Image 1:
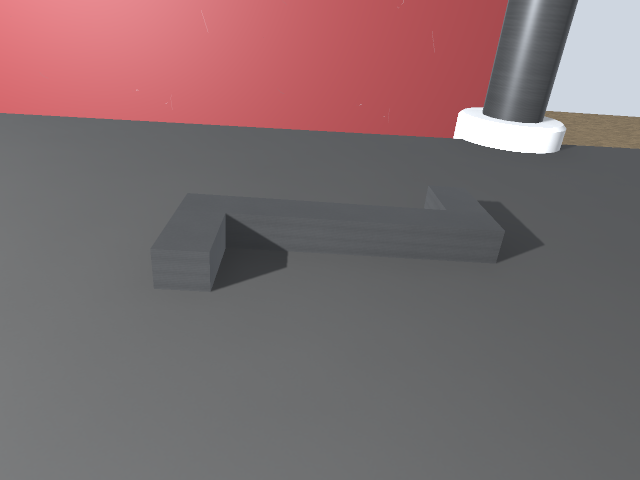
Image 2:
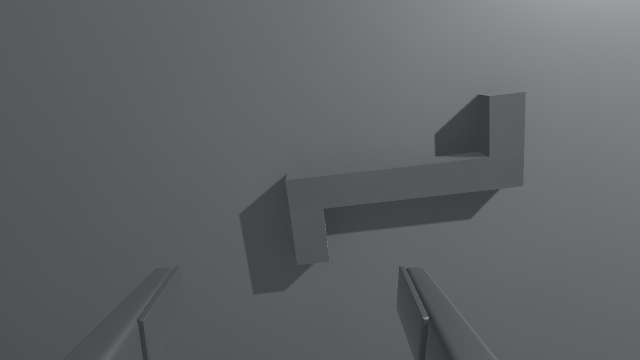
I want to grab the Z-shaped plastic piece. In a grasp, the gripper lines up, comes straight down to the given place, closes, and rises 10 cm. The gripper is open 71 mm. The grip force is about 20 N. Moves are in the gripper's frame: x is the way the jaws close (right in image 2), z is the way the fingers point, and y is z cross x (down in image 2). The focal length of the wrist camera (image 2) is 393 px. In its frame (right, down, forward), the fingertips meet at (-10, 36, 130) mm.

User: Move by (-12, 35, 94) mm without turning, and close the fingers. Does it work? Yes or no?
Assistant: Yes
